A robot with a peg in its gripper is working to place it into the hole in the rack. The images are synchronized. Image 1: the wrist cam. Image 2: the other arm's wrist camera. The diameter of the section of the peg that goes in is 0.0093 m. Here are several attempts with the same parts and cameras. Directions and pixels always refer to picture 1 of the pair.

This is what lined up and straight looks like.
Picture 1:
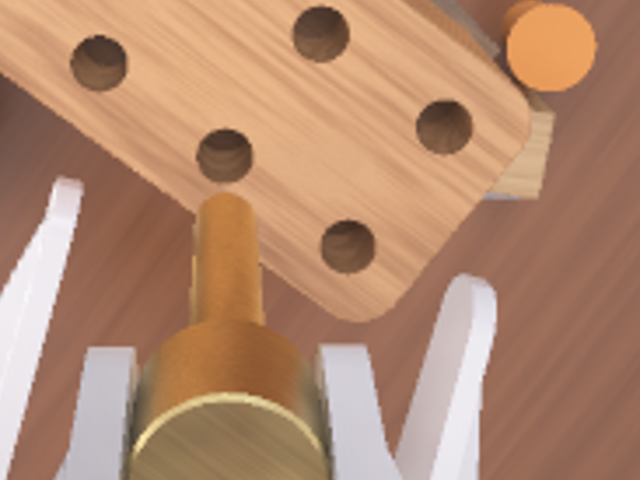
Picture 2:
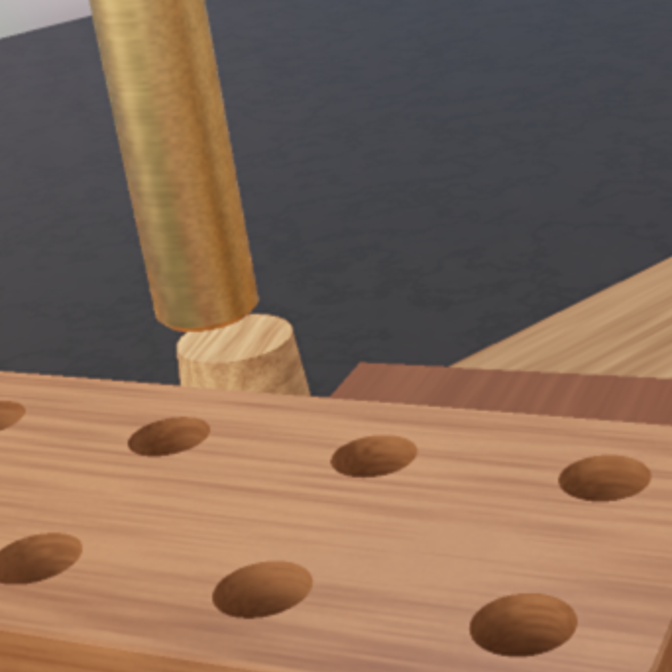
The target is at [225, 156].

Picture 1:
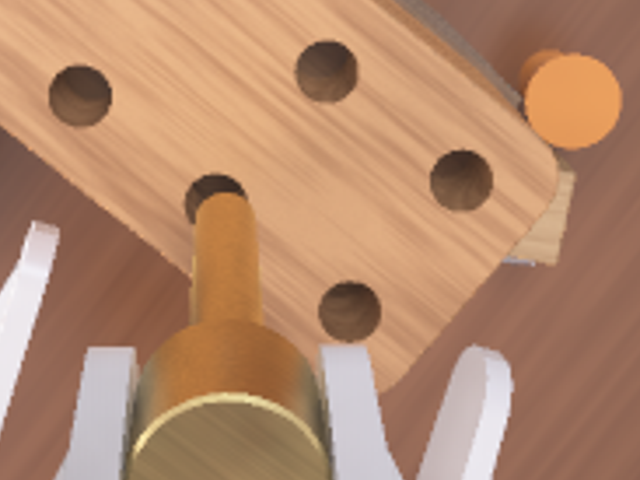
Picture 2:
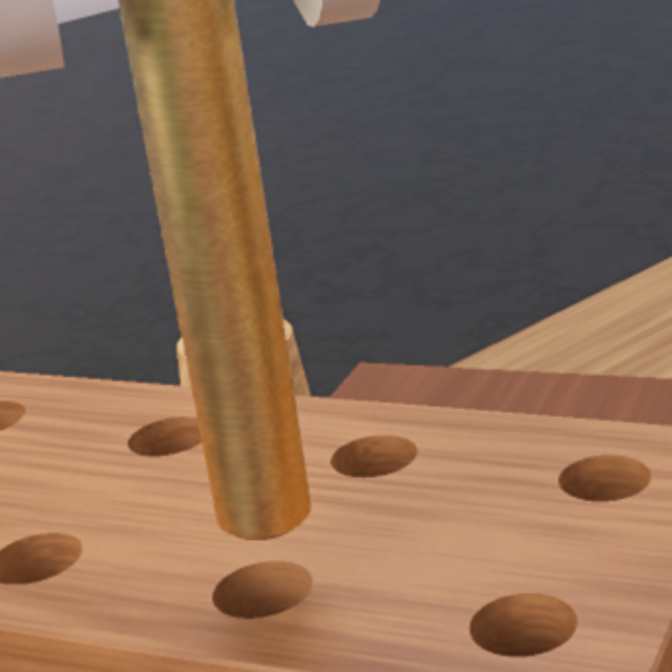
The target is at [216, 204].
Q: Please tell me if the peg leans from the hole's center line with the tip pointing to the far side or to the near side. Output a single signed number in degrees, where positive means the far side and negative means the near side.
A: -2
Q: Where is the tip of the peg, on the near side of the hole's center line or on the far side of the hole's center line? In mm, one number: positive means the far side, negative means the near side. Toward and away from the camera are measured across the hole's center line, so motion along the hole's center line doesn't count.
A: 0

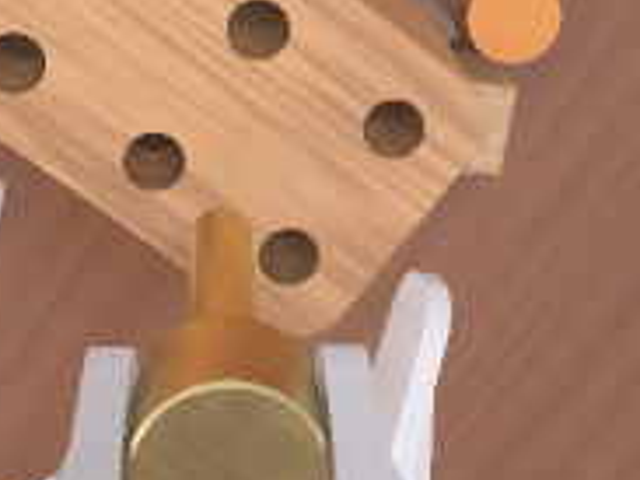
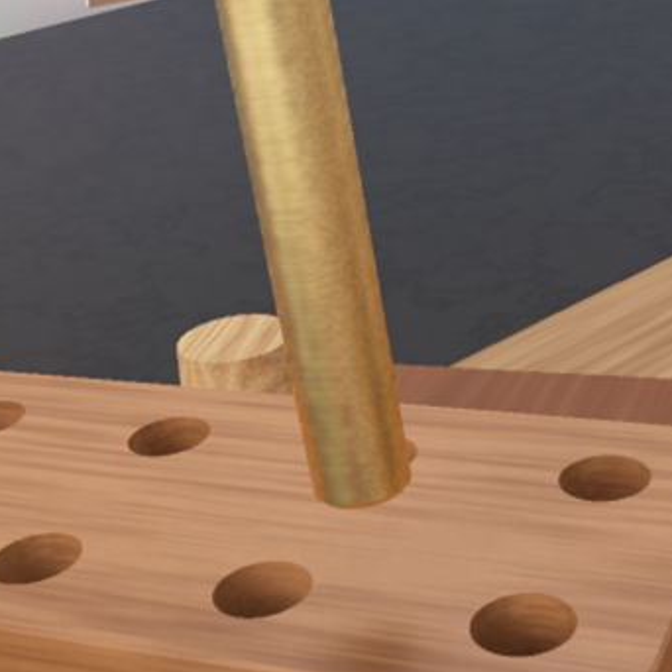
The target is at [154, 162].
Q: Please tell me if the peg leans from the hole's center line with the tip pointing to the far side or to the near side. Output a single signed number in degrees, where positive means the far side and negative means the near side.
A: 6
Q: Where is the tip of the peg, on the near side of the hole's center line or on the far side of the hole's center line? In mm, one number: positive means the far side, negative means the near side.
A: 7

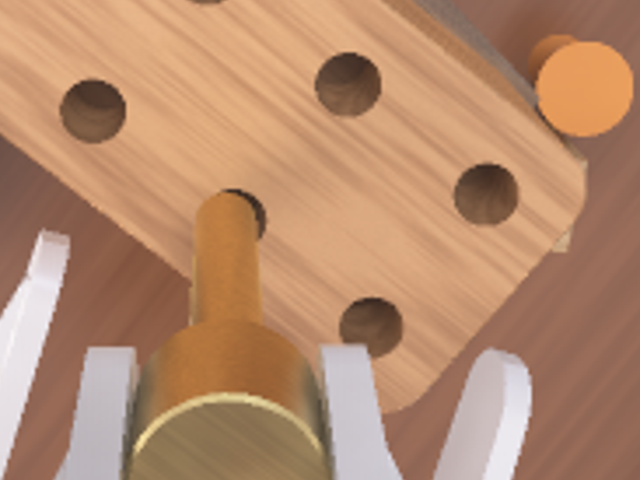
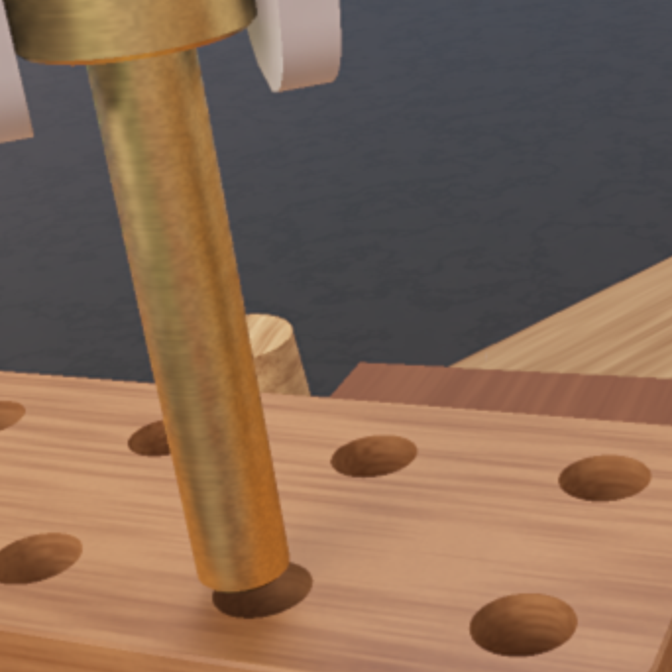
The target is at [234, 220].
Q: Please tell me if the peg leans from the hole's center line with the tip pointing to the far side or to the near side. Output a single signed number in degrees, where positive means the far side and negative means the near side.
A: 0
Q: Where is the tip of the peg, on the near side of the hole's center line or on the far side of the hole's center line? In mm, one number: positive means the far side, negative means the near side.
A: -1
